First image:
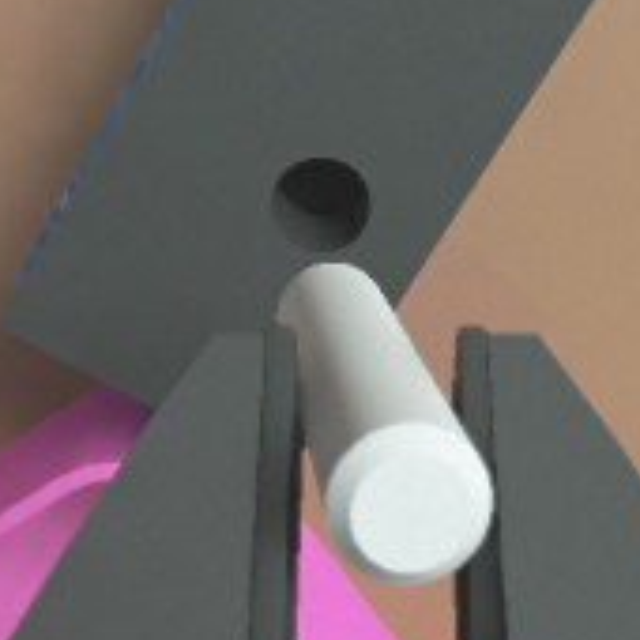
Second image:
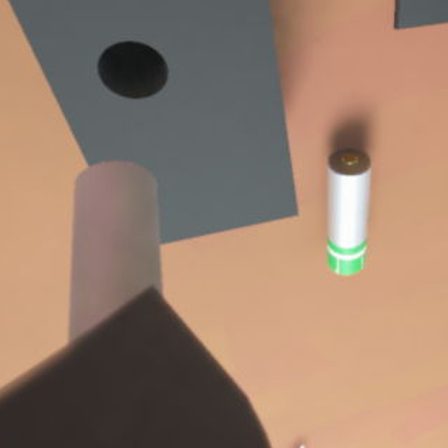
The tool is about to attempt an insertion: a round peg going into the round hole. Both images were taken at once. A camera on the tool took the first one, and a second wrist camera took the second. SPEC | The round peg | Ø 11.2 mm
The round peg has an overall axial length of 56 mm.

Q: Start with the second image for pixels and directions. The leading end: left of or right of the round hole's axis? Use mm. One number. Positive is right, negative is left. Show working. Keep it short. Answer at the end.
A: Leading end at (116, 177), round hole at (133, 71)
Gap along the axis ≈ 31.4 mm
Pushed straight in, it lands at (121, 69)
Its miss has a component of 12.2 px left
Scale that way ≈ 5.72 px/mm
Offset = 12.2 / 5.72 = 2.1 mm
=> -2.1
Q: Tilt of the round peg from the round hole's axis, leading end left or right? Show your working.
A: Leading end at (116, 177)
20 mm back along its center line: (117, 296)
If it were straight, that would be at (111, 281)
The difference has a component of 6.9 px right
At about 8.54 px/mm, that's 6.9 / 8.54 = 0.8 mm
Its back end leans asin(0.8 / 20) = 2° that way, so its leading end points left
=> Left
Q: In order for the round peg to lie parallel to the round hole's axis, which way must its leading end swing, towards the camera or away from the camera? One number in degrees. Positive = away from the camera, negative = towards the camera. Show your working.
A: If it were straight, the round peg would be seen about 41° from end-on
It's seen about 51° from end-on
Its back end leans 51 - 41 = 10° away from the camera, so its leading end points towards the camera
=> 10
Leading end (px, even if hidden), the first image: (330, 312)
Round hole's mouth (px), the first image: (321, 205)
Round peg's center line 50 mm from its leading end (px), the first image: (399, 482)
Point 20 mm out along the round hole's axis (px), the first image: (318, 260)
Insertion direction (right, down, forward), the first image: [-0.02, -0.27, 0.96]
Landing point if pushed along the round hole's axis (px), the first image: (332, 217)
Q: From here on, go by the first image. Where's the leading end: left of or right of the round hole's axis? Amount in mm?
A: Right, 1.5 mm
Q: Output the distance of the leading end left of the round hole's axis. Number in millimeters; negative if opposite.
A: -1.5
